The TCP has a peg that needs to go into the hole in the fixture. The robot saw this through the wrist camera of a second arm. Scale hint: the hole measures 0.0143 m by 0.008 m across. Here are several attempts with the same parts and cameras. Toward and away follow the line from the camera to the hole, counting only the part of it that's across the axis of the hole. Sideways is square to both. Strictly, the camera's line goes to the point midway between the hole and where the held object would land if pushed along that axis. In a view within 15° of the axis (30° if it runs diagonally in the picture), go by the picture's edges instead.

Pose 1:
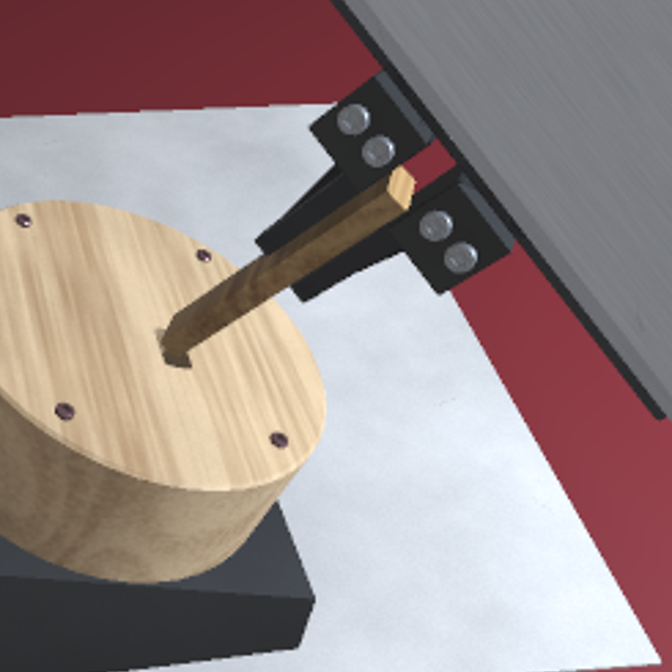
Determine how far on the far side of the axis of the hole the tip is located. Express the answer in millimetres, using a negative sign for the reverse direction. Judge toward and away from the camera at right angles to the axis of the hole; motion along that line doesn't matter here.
2

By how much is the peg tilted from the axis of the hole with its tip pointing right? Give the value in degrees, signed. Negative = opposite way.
-20.3

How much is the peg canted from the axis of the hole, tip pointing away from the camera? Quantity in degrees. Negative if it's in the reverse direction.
6.8

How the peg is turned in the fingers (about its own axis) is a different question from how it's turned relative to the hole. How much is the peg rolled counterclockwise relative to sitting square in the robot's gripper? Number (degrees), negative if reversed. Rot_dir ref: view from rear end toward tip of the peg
14.8

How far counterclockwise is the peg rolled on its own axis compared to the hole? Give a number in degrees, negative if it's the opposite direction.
-28.7

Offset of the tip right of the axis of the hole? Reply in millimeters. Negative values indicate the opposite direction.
-1
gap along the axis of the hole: 2 mm

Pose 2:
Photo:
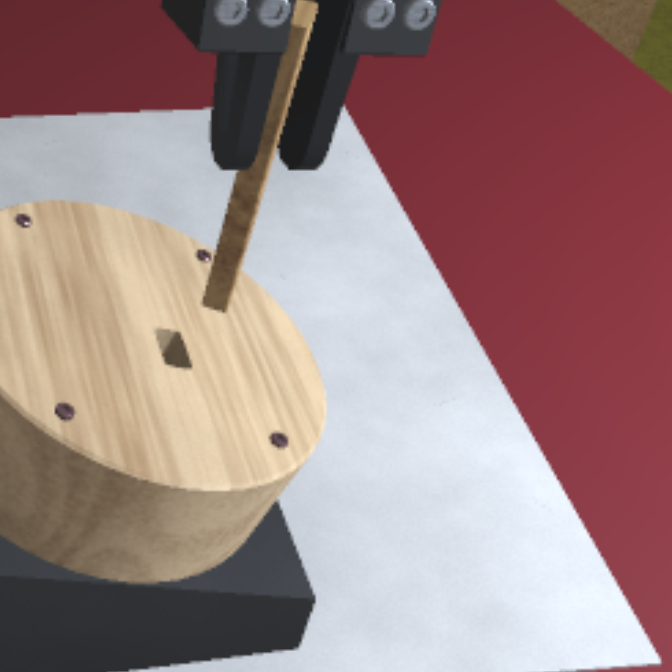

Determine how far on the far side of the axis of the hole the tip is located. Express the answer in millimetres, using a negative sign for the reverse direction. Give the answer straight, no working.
-4

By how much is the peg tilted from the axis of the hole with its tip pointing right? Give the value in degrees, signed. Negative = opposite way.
11.7

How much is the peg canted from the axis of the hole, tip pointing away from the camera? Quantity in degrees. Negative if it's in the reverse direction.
7.8

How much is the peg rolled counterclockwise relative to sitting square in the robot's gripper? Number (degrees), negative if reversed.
-28.5

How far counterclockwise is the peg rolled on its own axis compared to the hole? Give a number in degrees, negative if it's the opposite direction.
-28.5

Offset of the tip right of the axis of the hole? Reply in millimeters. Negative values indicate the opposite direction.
3
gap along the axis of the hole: 23 mm

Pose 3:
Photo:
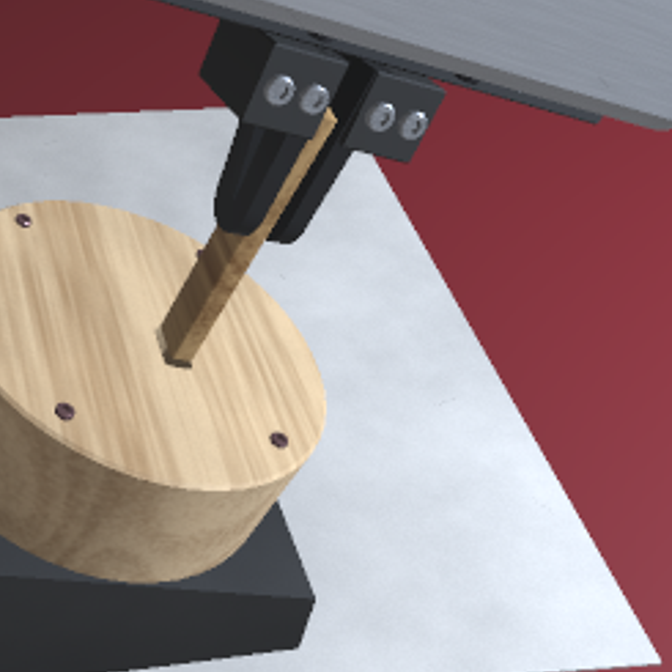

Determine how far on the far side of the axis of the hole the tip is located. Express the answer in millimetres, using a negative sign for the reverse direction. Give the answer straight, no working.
0

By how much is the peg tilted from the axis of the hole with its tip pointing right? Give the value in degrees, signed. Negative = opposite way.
0.0

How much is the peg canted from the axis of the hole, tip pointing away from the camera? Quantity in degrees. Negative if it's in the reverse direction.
0.0

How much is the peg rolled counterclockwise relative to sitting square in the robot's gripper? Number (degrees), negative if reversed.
0.0

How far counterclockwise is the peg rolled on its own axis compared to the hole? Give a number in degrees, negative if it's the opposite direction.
0.0

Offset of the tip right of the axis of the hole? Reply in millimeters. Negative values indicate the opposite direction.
0
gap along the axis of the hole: 2 mm

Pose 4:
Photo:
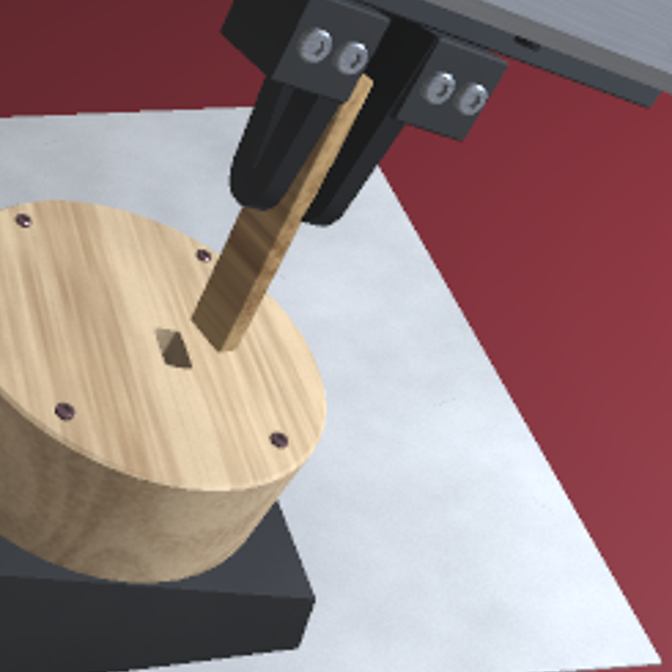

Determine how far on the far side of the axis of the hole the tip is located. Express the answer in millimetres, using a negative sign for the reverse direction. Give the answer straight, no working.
-9

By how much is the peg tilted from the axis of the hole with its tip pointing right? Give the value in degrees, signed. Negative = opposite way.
4.3

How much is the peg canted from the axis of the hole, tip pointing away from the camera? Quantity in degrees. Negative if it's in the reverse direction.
3.3

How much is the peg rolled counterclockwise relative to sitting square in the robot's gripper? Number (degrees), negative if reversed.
20.3

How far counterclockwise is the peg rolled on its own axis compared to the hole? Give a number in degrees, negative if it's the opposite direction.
20.3

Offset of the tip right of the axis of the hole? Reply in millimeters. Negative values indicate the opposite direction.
7
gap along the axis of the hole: 16 mm

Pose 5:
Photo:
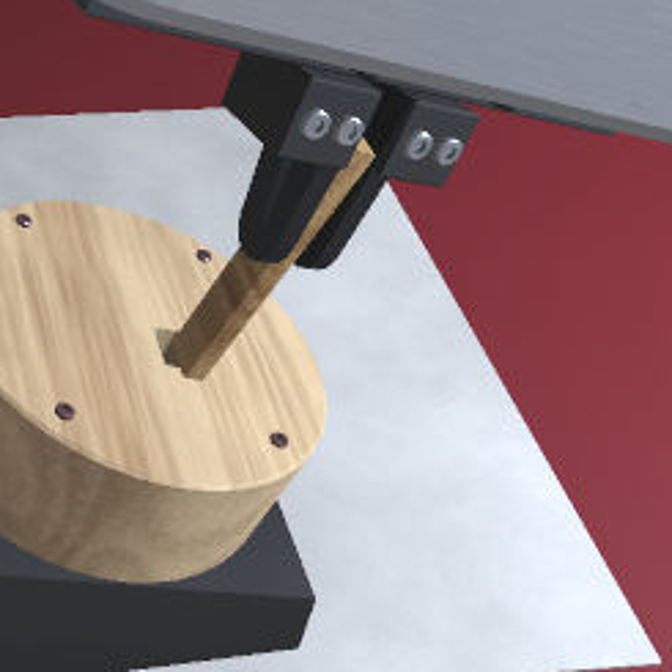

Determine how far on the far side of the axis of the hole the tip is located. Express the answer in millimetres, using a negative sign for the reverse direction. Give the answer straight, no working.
-3

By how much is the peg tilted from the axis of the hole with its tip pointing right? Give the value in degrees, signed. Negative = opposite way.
-4.5

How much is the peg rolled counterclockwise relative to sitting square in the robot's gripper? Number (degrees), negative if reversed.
-3.0

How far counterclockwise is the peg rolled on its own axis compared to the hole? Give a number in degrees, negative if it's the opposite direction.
2.0

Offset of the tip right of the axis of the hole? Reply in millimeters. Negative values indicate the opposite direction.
5
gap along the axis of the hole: 1 mm

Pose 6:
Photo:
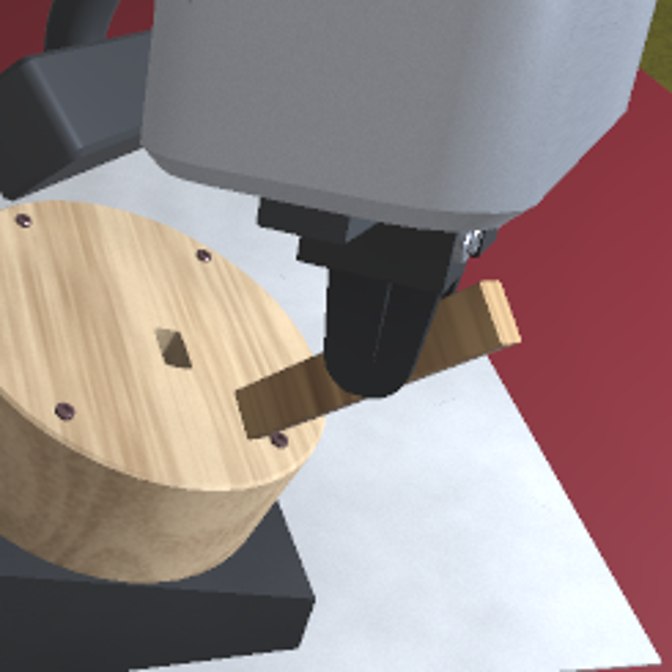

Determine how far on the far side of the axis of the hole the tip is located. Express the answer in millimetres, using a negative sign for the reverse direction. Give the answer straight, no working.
-11

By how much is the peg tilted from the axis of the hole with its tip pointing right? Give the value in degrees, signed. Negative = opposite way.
-21.2

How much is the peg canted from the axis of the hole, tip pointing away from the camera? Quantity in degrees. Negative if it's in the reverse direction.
16.2

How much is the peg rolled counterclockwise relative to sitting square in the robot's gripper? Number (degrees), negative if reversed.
-20.4

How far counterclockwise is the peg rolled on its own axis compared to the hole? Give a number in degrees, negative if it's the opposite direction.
17.1

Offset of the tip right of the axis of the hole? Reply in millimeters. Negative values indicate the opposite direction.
25
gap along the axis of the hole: 3 mm
